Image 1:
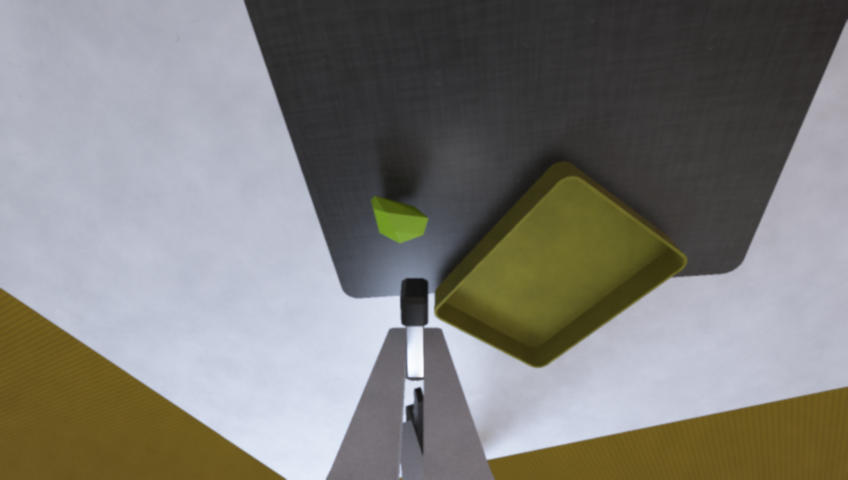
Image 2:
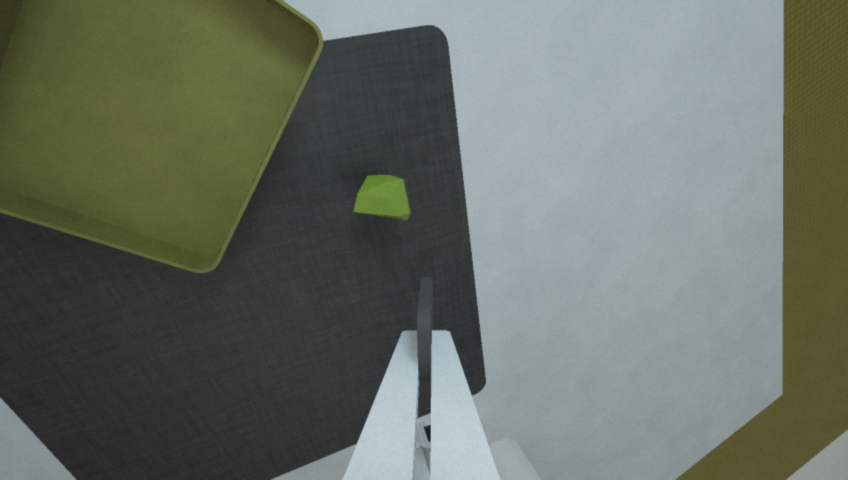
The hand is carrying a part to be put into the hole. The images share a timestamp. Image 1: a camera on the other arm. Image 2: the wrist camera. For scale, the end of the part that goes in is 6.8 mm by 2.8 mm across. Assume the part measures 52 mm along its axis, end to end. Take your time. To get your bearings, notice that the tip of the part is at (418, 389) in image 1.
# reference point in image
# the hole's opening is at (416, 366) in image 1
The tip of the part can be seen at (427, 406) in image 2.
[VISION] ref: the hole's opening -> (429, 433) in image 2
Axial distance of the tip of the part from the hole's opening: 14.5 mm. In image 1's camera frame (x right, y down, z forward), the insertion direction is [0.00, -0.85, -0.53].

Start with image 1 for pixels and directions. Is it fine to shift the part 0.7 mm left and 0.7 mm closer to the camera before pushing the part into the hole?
No. Turn the part 19 degrees counterclockwise, as seen from its back end. Then make that move, and slide it straight in.
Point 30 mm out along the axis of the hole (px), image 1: (416, 414)
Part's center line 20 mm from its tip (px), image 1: (418, 419)
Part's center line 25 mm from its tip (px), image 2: (426, 357)
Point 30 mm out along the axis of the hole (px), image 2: (428, 378)
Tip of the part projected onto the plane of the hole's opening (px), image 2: (427, 432)
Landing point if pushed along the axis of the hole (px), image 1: (417, 365)
